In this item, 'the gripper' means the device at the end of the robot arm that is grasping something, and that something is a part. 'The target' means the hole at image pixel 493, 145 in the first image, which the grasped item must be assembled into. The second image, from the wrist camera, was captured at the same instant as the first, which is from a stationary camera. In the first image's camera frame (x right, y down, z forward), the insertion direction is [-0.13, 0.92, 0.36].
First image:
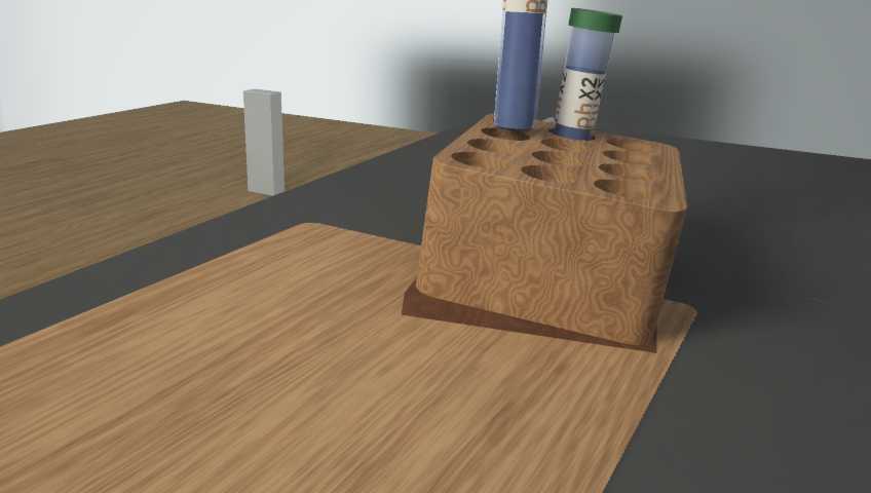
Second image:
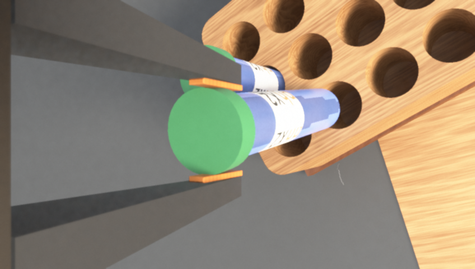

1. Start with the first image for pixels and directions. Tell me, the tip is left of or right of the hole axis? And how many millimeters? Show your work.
Tip at (514, 127), hole at (493, 145)
Gap along the axis ≈ 2.5 mm
Pushed straight in, it lands at (513, 131)
Its miss has a component of 17.4 px right
Scale that way ≈ 1.9 px/mm
Offset = 17.4 / 1.9 = 9.2 mm
So: right, 9.2 mm
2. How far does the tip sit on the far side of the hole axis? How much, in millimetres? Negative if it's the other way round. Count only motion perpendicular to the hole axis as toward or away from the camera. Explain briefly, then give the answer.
Tip at (514, 127), hole at (493, 145)
Gap along the axis ≈ 2.5 mm
Pushed straight in, it lands at (513, 131)
Its miss has a component of 16.9 px away from the camera
Scale that way ≈ 0.41 px/mm
Offset = 16.9 / 0.41 = 41.2 mm
So: +41.2
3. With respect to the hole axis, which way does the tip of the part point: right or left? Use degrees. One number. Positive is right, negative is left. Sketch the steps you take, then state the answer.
Tip at (514, 127)
50 mm back along its center line: (522, 33)
If it were straight, that would be at (530, 34)
The difference has a component of 8.2 px left
At about 1.89 px/mm, that's 8.2 / 1.89 = 4.3 mm
Its tail end leans asin(4.3 / 50) = 5° that way, so its tip points right
So: +5
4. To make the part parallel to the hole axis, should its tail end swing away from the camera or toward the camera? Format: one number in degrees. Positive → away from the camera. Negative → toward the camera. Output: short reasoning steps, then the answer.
If it were straight, the part would be seen about 79° from end-on
It's seen about 82° from end-on
Its tail end leans 82 - 79 = 3° away from the camera, so its tip points toward the camera
So: -3
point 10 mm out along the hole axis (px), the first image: (496, 126)
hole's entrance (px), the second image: (391, 72)
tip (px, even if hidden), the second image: (320, 108)
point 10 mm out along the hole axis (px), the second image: (388, 70)
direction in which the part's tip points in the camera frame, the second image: [0.46, -0.10, 0.88]
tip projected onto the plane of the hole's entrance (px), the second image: (321, 109)
